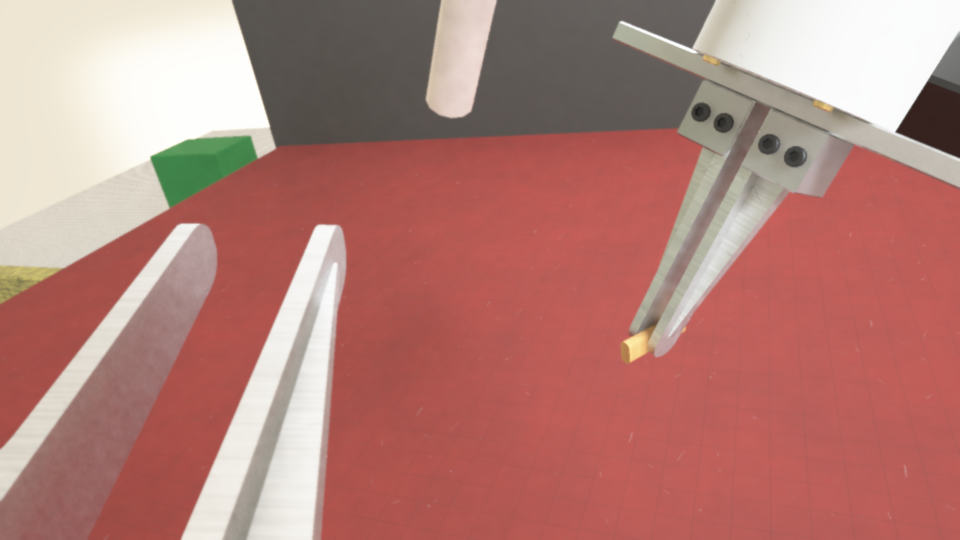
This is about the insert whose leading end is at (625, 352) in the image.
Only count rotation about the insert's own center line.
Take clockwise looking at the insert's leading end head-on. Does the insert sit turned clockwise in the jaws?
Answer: no
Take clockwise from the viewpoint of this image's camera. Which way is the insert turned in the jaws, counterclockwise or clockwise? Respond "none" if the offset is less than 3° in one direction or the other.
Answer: counterclockwise
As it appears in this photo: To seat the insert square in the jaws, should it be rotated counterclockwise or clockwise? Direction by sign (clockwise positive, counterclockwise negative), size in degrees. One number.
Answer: +16
